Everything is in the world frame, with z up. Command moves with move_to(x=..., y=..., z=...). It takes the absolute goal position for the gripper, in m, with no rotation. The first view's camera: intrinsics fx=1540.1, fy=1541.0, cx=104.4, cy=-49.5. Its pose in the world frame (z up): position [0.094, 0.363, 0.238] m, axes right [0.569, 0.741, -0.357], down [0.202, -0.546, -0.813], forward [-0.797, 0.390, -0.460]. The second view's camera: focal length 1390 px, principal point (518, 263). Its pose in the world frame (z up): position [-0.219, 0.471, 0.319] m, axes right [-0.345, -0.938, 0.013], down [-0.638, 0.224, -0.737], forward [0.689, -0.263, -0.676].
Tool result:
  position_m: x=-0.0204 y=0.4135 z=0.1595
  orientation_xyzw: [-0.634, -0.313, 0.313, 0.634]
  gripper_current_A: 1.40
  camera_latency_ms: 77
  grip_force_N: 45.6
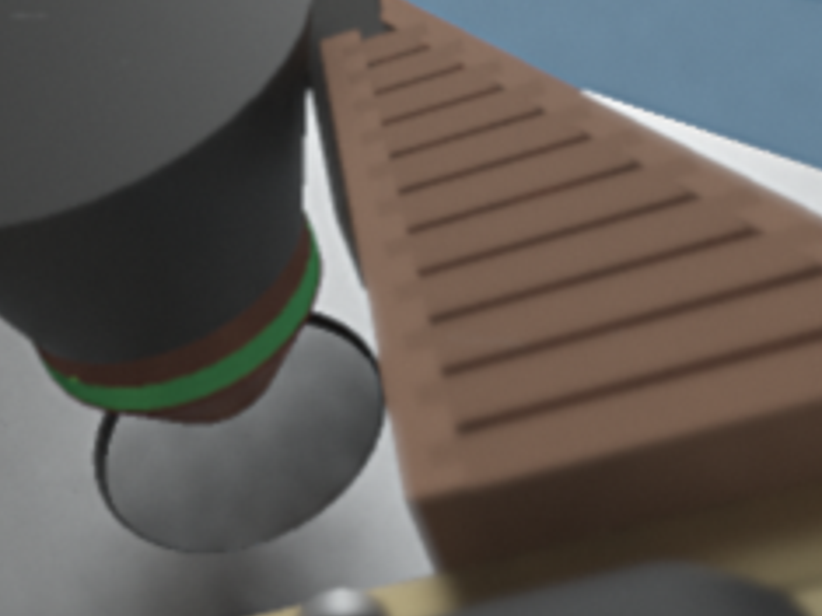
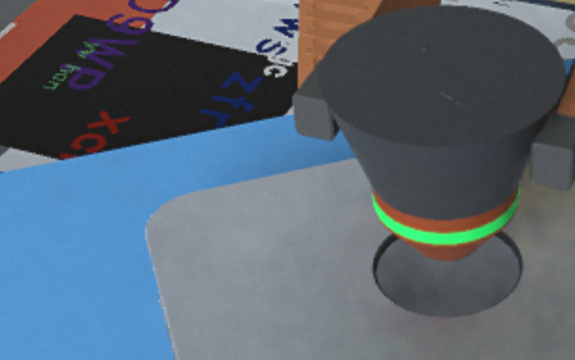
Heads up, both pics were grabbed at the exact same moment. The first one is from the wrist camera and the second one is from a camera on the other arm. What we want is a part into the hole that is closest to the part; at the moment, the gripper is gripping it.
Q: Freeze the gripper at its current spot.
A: move_to(x=-0.0204, y=0.4135, z=0.1595)
